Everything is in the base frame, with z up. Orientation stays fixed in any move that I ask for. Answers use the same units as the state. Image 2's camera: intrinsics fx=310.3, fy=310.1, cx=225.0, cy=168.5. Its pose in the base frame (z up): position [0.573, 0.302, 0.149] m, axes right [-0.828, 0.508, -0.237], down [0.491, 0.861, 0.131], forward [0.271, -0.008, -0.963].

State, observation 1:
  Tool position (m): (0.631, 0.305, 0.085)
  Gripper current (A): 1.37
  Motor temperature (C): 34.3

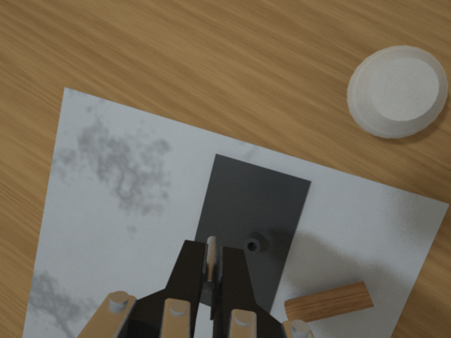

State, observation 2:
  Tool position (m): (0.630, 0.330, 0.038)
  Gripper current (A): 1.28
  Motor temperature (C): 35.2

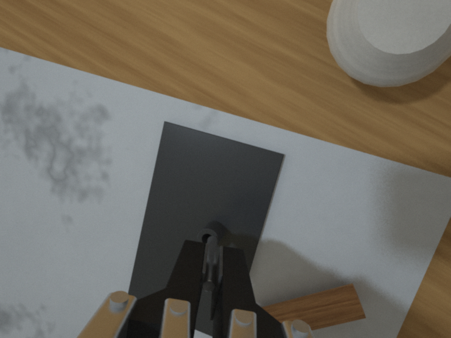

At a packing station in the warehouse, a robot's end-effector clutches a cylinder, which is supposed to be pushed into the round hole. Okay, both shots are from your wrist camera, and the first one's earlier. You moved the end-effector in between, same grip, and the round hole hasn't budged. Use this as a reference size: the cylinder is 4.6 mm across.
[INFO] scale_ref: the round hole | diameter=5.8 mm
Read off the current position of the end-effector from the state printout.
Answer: (0.630, 0.330, 0.038)
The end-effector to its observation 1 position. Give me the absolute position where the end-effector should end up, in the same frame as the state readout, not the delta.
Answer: (0.631, 0.305, 0.085)
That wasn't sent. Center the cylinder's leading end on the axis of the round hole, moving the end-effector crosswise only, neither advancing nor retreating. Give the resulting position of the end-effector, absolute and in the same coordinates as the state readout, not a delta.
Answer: (0.634, 0.329, 0.038)
